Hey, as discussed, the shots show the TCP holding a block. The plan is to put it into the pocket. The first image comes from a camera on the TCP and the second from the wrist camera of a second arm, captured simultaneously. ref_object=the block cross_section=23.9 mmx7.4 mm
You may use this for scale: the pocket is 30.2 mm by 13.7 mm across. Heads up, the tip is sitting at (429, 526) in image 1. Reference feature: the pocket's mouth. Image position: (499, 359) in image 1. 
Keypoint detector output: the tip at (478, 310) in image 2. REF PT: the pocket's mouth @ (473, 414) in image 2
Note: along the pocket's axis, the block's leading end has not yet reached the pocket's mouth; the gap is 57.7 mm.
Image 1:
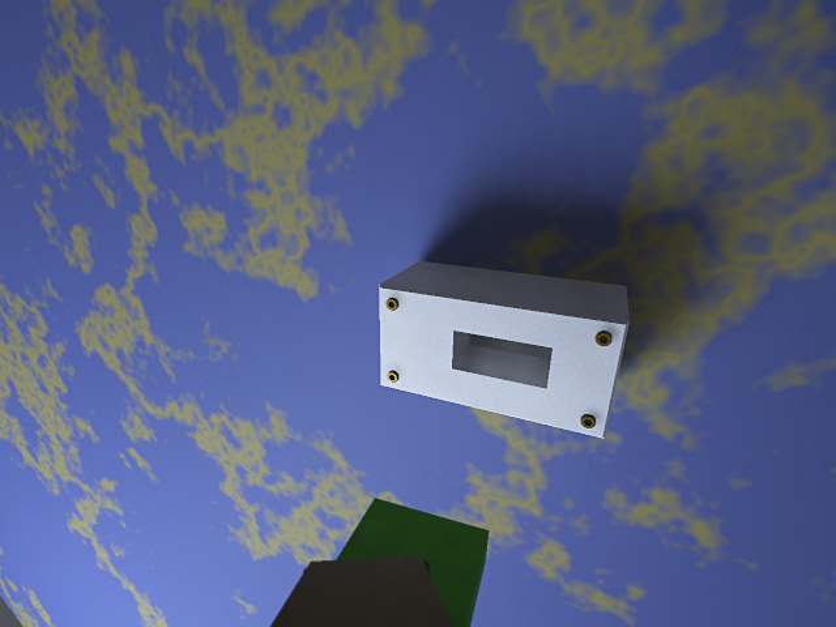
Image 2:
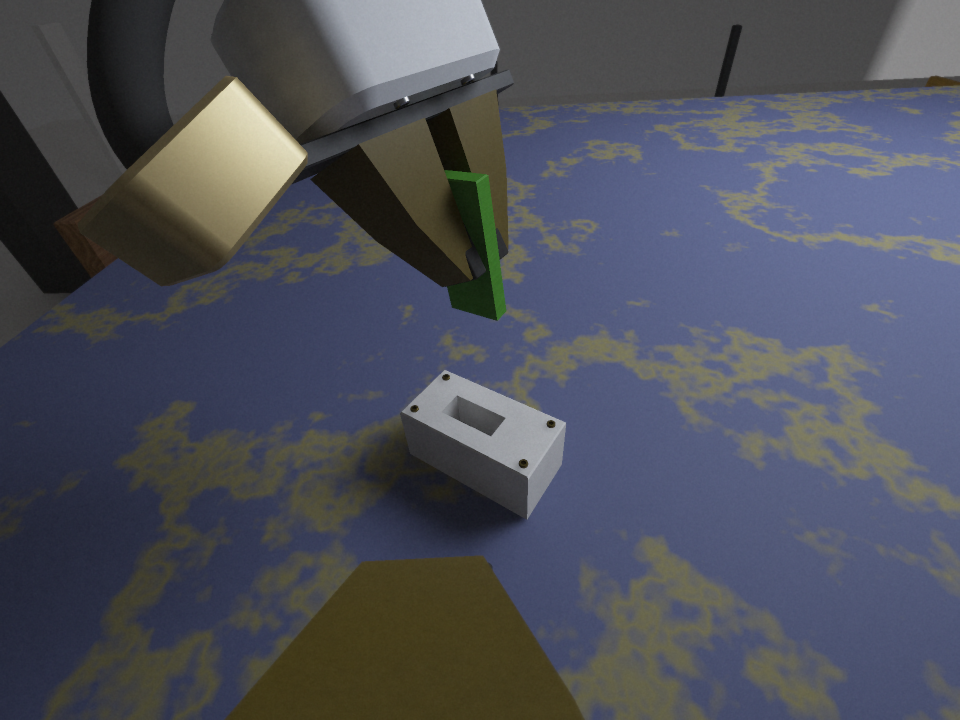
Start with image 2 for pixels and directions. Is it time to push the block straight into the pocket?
Not yet. Tilt the block's tail end 5° right, pivoting on its tip. Move the block 7 mm left and 8 mm to the near side. Then slide it straight in.
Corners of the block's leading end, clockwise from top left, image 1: (378, 498), (486, 529), (483, 555), (377, 523)
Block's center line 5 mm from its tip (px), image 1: (421, 544)
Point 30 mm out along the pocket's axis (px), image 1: (471, 410)
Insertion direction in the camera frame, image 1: [0.39, -0.33, 0.86]
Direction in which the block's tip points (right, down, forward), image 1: [0.33, -0.28, 0.90]
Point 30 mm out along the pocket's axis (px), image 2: (469, 371)
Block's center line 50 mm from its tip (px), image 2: (458, 199)
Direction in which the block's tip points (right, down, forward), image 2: [0.15, 0.73, 0.66]
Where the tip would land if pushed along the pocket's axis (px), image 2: (485, 401)
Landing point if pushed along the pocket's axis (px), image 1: (496, 389)

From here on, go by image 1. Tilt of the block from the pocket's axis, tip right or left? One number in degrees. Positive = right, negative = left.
-2
